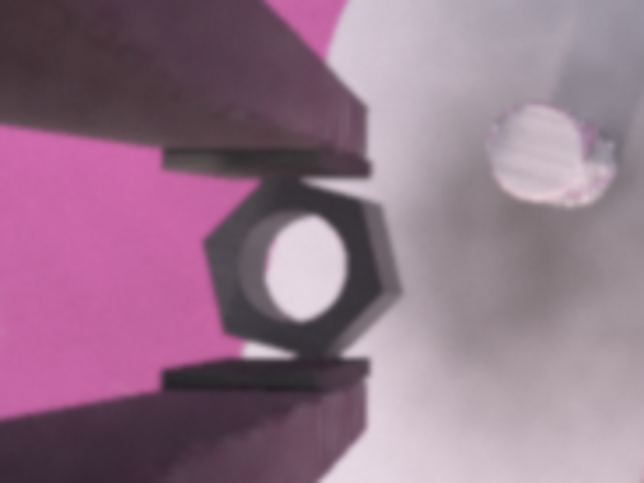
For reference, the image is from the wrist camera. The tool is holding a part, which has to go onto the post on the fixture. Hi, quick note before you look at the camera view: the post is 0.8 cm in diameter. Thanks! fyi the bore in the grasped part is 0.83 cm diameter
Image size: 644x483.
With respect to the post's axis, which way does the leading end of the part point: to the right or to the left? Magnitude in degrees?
0°

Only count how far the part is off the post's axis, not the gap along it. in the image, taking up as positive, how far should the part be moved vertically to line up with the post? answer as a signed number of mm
+9.4 mm

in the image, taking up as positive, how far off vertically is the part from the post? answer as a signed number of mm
-9.4 mm

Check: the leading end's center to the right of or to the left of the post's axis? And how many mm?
17.0 mm left

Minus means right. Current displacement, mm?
17.0 mm

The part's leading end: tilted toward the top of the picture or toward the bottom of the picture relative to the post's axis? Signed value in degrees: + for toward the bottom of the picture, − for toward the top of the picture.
3

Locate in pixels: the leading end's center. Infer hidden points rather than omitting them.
(316, 269)

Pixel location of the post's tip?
(535, 150)

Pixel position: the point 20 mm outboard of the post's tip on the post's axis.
(489, 136)

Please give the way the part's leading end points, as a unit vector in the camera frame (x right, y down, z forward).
[0.13, 0.06, 0.99]

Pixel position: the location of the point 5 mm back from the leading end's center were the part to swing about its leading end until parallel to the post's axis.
(299, 270)
